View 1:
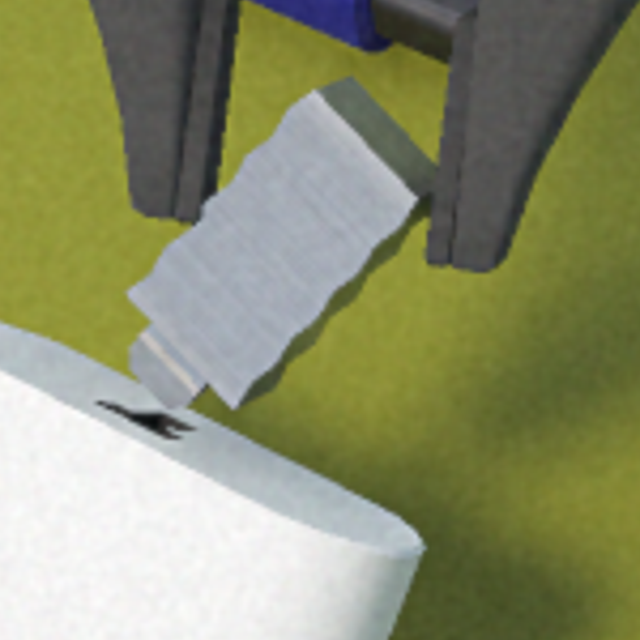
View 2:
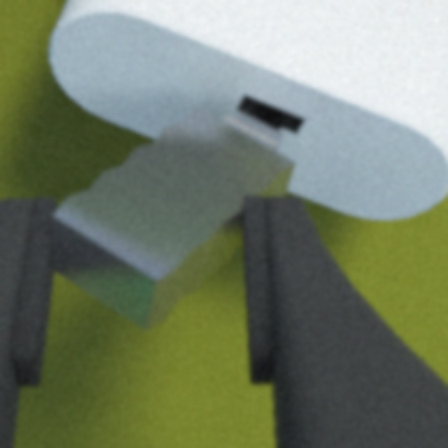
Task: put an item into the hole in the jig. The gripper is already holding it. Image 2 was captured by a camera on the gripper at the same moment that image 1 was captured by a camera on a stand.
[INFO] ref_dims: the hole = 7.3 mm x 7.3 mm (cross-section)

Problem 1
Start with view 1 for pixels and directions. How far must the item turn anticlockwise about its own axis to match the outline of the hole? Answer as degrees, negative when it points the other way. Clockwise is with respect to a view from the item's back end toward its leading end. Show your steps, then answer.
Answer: Across its leading end, its midline runs from (143, 364) to (180, 403)
Matched to the hole, that would run from (146, 363) to (176, 404)
So it's rolled about 12° anticlockwise
Answer: -12

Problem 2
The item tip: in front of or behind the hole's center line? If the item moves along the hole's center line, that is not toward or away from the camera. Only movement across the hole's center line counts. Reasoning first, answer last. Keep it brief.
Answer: View 1: leading end at (161, 384), hole at (155, 420)
View 2: leading end at (262, 140), hole at (263, 127)
Let g be the gap along the axis, d the offset away from view 1's camera, and s the offset to the right in view 1
s ≈ -0.6 mm
In view 1 it looks 2.8 mm out along the axis: 0.98 g + 0.21 d = 2.8
In view 2 it looks 1.4 mm out along the axis: 0.72 g + 0.65 d + 0.23 s = 1.4
Solving: g = 3.1 mm, d = -1.0 mm
Answer: in front

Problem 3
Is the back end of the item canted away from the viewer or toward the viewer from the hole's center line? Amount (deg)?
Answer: toward, 19°
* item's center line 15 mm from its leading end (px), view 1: (278, 254)
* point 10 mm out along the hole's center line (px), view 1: (202, 302)
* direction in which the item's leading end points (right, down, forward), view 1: [-0.65, 0.71, 0.27]
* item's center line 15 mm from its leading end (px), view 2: (183, 204)
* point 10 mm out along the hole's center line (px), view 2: (246, 194)
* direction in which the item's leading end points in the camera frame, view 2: [0.54, -0.46, 0.70]
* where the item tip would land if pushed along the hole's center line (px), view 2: (266, 119)
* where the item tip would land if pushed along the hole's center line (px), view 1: (147, 421)
